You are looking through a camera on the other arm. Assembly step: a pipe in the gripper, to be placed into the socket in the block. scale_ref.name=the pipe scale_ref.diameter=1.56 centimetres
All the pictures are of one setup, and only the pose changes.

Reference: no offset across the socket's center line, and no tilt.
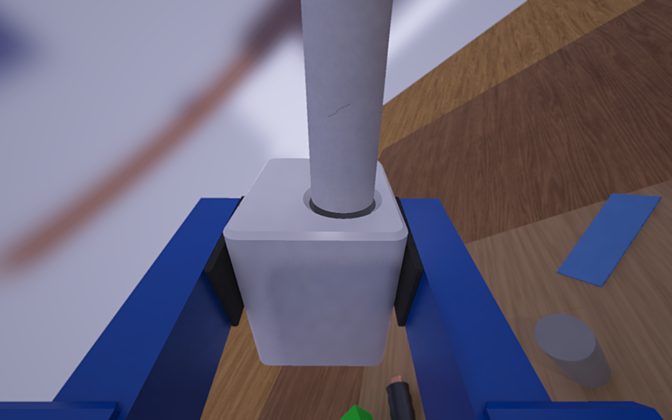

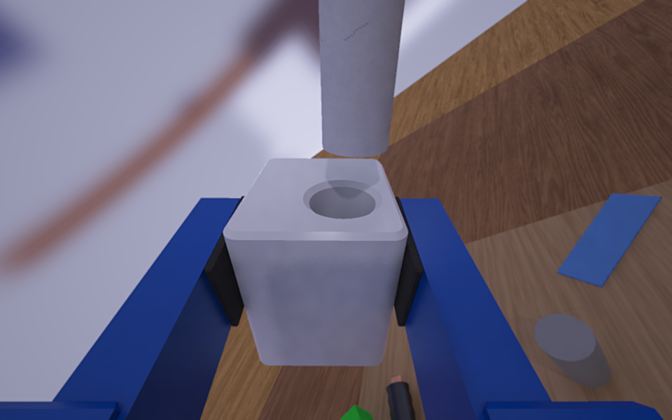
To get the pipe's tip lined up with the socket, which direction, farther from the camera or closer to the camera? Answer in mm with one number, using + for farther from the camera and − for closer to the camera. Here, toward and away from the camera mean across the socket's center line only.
-3.8

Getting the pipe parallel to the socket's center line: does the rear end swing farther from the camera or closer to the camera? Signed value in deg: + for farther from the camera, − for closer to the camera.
0.0

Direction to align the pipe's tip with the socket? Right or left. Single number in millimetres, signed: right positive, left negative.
-2.6
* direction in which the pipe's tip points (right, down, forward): [-0.01, 0.85, 0.53]

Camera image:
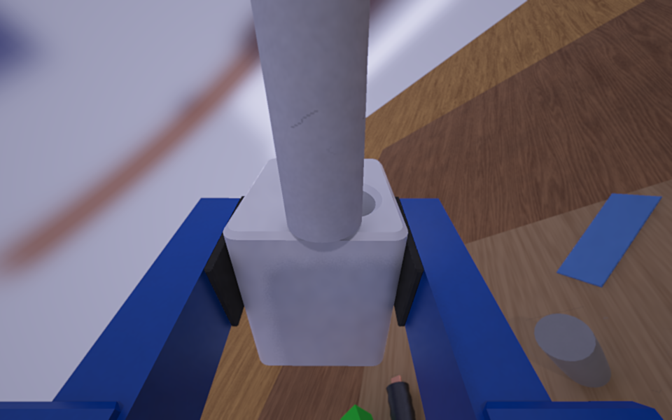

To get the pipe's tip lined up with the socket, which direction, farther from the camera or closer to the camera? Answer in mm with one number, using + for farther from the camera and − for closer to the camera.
11.8

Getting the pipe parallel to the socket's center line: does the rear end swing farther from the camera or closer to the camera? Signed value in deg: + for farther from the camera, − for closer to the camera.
1.1

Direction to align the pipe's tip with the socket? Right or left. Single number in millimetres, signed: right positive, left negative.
4.1
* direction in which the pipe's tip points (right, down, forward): [0.03, 0.84, 0.55]

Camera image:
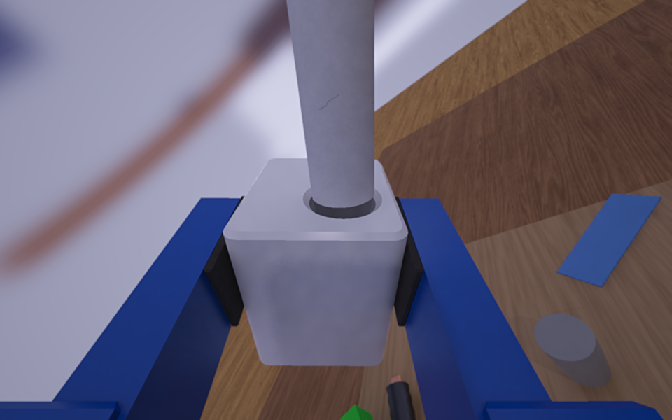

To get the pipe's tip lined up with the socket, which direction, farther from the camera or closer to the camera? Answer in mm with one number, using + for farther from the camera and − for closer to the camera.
-0.2

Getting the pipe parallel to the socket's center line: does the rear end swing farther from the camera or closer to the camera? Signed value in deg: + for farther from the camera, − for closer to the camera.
-3.7

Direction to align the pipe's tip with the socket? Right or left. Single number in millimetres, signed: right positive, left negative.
-0.1
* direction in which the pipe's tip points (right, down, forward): [0.07, 0.88, 0.47]

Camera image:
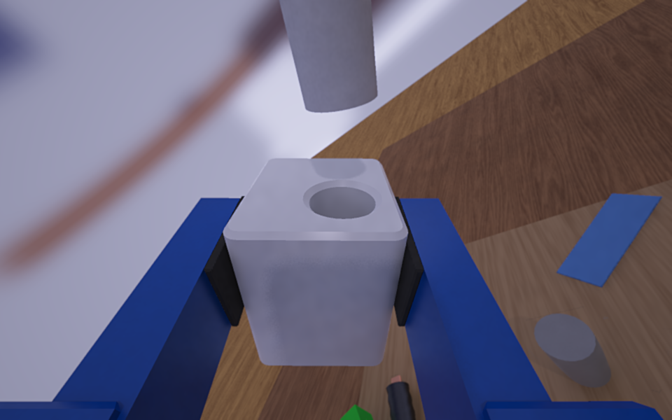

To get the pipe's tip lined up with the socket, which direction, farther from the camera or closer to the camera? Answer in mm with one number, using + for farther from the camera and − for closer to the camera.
-2.3

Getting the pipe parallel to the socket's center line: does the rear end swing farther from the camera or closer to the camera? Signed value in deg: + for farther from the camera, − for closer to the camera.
5.2

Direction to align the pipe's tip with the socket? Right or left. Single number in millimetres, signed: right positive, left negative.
0.8
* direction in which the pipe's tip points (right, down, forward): [0.17, 0.79, 0.59]

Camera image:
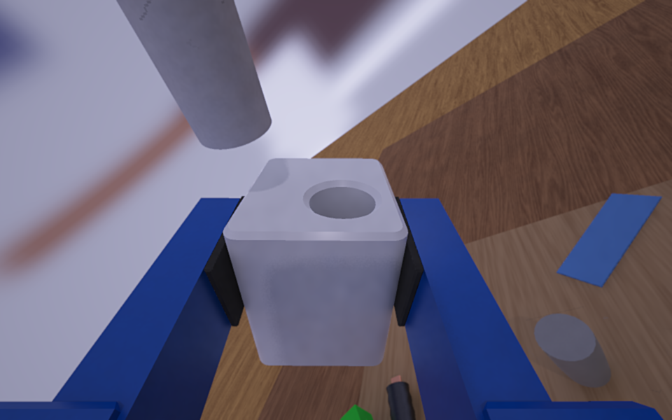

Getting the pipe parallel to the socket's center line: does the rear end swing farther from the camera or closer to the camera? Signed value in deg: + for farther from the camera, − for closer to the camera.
15.3

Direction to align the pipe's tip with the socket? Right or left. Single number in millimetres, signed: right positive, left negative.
22.8
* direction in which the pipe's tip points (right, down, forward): [0.10, 0.66, 0.75]

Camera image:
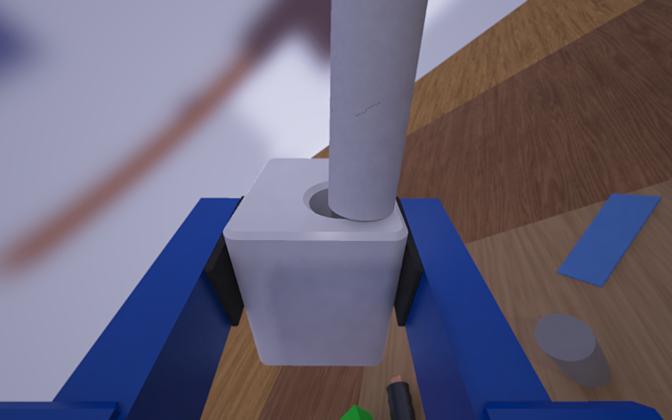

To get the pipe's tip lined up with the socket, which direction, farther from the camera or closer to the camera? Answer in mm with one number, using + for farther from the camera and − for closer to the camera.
3.8

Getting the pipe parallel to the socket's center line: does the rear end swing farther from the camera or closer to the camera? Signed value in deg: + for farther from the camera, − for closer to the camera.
-2.9

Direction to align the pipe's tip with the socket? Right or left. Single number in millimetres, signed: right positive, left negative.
-4.6
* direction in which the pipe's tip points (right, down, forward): [-0.03, 0.87, 0.49]
